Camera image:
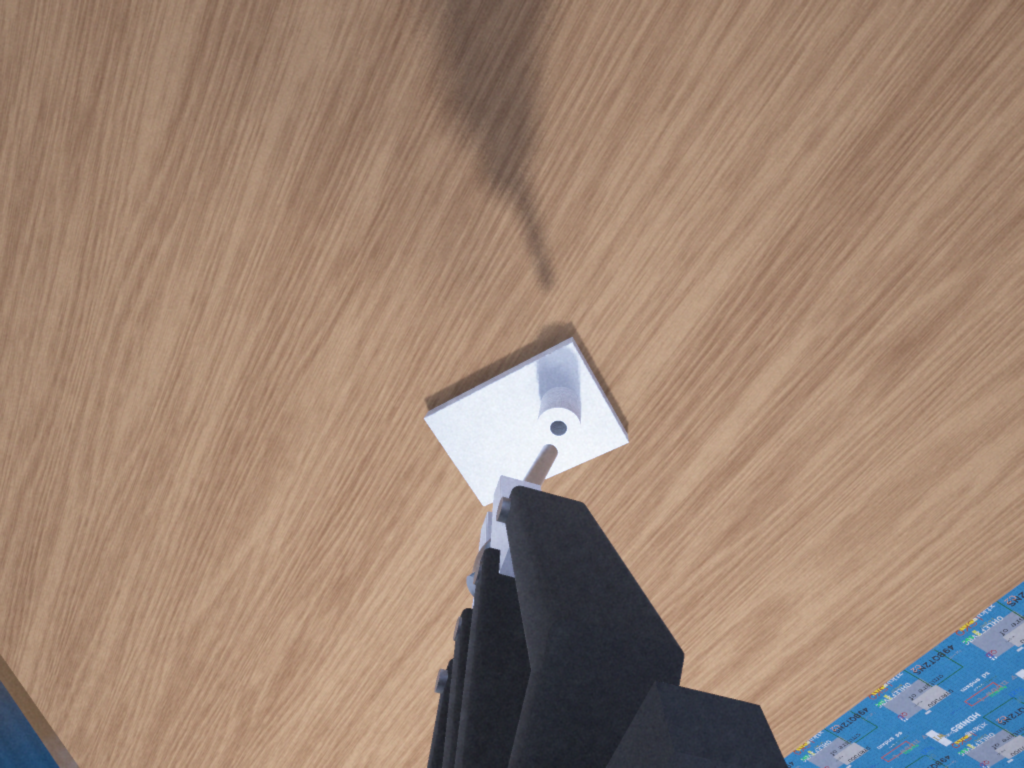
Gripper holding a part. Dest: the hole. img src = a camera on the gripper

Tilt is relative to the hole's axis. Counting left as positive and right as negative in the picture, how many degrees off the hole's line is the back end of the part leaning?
10.4°

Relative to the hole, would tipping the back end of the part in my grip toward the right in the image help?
Yes

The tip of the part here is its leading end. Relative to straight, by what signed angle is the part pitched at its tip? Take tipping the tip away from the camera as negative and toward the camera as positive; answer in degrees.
-2.3°

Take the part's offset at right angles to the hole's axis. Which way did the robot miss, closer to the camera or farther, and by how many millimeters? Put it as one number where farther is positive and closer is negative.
-2.3 mm

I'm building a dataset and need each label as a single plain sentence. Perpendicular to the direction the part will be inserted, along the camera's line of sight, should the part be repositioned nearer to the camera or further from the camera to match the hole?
It should be repositioned further from the camera.

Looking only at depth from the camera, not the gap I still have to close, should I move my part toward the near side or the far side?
Toward the far side.

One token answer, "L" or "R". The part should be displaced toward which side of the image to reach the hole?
R

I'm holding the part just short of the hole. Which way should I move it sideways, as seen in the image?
Right.
